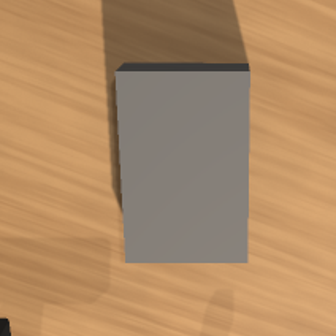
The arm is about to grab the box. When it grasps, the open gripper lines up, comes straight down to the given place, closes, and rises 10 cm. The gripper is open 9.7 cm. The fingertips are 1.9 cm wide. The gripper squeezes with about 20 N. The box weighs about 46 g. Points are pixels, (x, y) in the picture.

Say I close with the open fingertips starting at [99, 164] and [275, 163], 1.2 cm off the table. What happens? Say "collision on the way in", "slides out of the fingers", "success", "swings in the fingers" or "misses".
success
